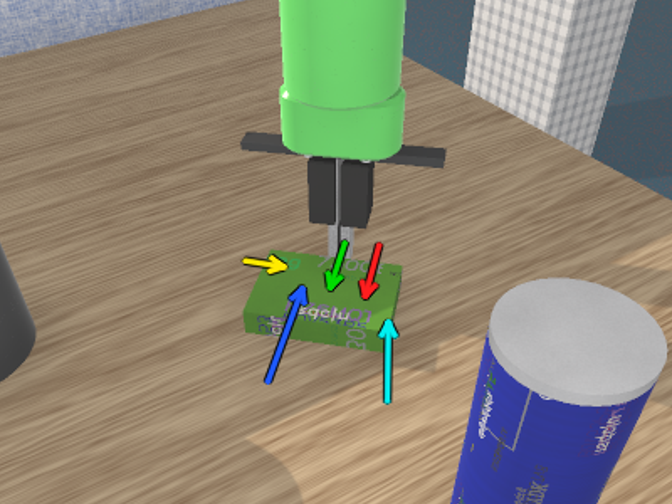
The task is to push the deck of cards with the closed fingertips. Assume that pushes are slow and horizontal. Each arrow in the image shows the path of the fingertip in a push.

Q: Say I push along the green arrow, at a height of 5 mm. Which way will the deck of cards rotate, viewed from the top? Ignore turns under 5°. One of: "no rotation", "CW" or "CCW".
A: no rotation

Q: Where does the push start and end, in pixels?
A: From (345, 242) to (330, 287)
